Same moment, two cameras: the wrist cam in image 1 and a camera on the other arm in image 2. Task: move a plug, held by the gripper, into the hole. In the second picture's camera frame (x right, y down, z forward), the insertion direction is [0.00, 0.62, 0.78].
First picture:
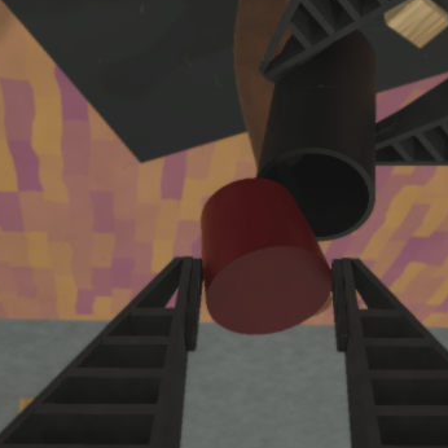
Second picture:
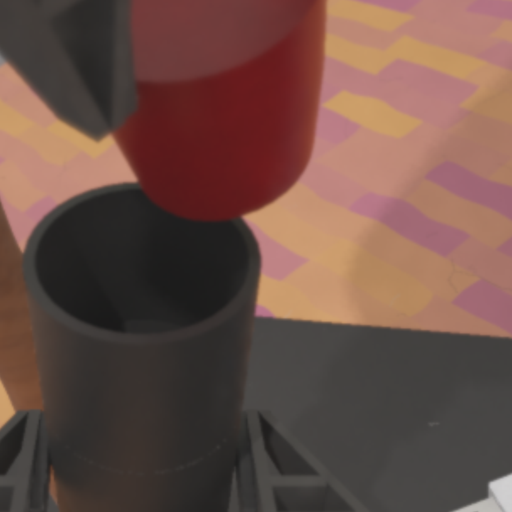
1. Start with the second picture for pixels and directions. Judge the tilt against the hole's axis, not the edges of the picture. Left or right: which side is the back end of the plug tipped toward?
Left
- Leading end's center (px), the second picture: (221, 144)
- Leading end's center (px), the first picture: (248, 215)
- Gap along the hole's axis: 8 mm
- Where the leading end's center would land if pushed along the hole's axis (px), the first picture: (252, 193)
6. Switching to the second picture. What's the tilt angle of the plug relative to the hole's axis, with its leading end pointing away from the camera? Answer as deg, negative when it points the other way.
14
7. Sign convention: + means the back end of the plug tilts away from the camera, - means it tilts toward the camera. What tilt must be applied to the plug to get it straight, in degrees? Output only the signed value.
+14
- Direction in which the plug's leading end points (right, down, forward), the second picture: [0.22, 0.41, 0.89]
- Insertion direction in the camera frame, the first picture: [0.11, -0.72, 0.69]
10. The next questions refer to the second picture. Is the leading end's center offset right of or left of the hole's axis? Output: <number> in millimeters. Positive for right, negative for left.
9
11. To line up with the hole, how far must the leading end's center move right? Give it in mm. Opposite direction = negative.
-9
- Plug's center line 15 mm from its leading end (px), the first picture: (261, 263)
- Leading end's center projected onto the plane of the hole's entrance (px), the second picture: (217, 198)
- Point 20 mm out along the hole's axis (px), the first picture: (307, 259)
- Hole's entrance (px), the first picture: (314, 197)
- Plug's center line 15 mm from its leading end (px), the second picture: (201, 46)
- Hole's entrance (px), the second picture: (142, 255)
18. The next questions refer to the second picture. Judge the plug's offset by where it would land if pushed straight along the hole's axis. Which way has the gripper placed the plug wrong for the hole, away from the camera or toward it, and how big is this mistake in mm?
Away from the camera, 11 mm.
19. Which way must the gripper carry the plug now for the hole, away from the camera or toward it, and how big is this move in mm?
Toward the camera, 11 mm.
